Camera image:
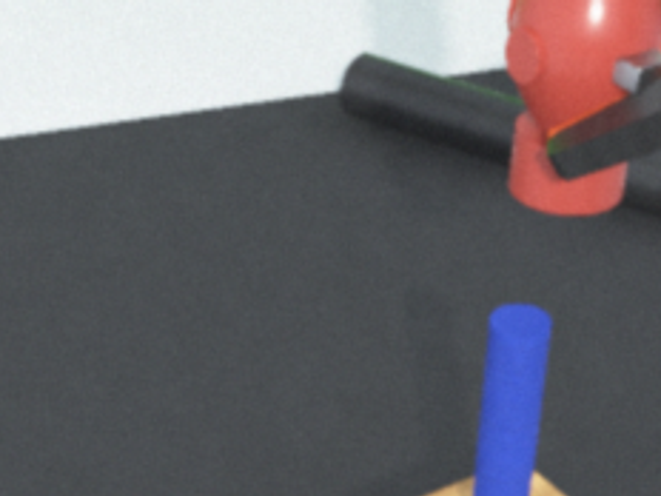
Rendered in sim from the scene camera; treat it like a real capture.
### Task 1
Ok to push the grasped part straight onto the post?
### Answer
No. Tilt the grasped part's rear end 4° to the near side, pivoting on its leading end. Shift the grasped part 3.9 mm left. Then slide it straight on.

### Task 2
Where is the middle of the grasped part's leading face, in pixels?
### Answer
[565, 190]

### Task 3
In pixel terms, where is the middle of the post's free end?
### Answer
[520, 321]

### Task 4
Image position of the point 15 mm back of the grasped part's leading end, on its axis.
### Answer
[580, 80]

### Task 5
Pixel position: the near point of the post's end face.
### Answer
[518, 338]

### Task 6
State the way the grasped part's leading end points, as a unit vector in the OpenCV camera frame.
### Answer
[-0.01, 0.77, 0.64]

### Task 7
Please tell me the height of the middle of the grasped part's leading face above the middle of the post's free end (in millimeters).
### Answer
20.7

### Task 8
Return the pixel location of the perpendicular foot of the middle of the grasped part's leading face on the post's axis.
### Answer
[534, 187]

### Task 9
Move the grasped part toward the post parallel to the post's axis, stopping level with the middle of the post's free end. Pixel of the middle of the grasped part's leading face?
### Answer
[548, 324]
